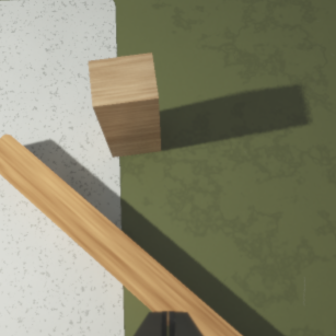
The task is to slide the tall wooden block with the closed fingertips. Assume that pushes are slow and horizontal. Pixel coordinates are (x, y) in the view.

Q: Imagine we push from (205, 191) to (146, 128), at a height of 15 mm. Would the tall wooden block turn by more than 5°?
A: Yes.
